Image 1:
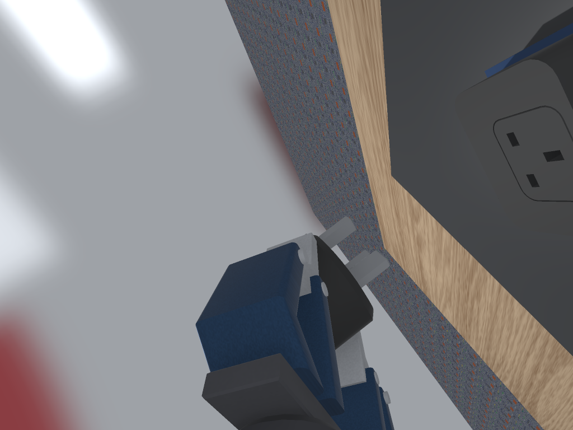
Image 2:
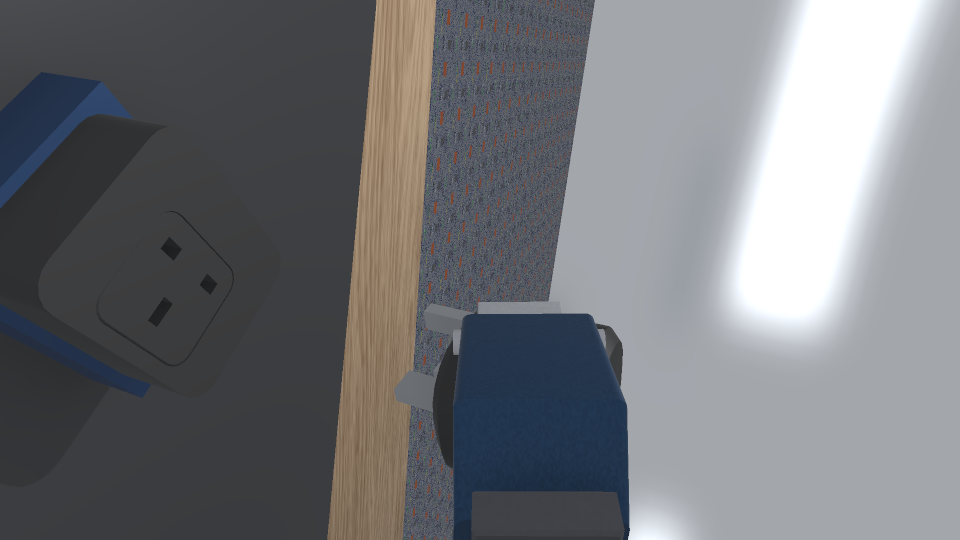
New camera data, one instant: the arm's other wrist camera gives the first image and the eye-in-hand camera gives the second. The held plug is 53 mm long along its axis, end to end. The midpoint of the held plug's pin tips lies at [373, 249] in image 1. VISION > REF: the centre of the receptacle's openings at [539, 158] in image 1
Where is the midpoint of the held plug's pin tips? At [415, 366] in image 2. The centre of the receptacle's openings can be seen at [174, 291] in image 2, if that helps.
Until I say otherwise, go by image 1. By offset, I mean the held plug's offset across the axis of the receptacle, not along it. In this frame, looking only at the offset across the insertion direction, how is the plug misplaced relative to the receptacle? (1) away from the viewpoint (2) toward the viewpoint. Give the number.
2
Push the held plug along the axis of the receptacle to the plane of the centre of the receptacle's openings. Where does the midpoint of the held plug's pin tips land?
[538, 153]
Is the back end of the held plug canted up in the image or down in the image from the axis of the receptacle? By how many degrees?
Down, 7°
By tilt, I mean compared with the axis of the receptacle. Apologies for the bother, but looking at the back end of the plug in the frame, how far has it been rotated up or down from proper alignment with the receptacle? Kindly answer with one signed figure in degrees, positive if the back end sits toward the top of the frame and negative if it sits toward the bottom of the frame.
-7°
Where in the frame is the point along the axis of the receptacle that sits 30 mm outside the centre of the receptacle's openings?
[482, 190]
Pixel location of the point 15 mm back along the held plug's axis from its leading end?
[345, 270]
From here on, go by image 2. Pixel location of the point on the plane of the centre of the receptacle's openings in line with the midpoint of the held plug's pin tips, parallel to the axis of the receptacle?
[176, 297]
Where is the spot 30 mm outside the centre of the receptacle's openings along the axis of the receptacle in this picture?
[250, 313]
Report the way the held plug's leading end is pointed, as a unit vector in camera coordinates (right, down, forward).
[-0.90, -0.17, 0.41]
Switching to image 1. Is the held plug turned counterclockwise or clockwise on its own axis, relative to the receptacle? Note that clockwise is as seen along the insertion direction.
Clockwise
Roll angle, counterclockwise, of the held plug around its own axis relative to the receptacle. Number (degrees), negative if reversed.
-24
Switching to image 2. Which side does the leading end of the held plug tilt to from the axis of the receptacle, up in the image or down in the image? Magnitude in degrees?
0°
